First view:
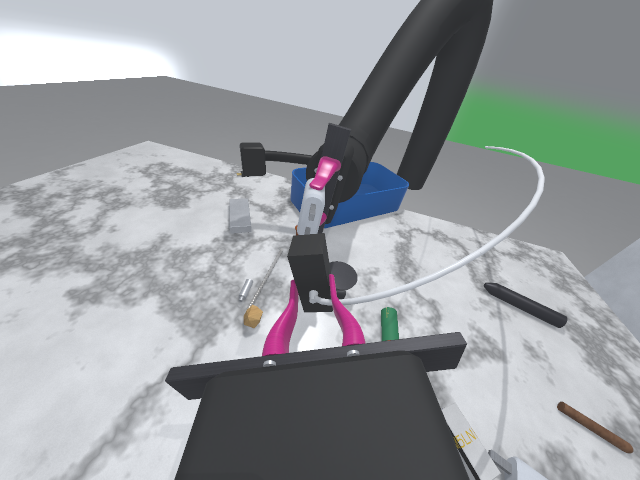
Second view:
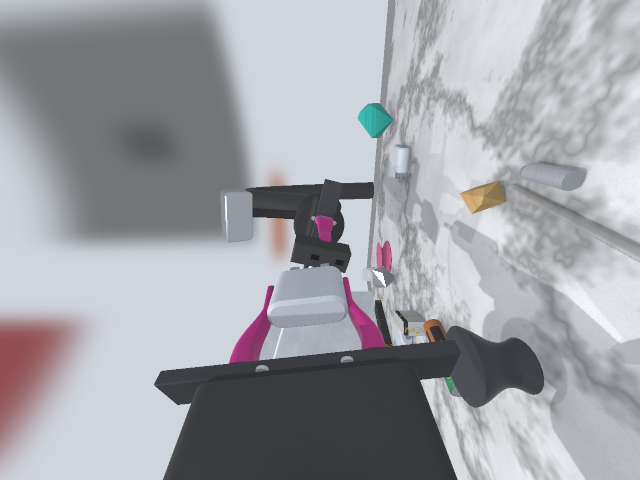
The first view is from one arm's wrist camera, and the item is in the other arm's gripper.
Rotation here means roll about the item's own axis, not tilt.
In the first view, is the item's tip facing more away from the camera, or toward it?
toward
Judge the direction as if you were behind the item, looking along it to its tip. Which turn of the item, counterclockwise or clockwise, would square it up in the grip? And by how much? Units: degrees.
0°
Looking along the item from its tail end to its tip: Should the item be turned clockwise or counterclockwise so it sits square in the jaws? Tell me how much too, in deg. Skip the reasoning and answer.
0°
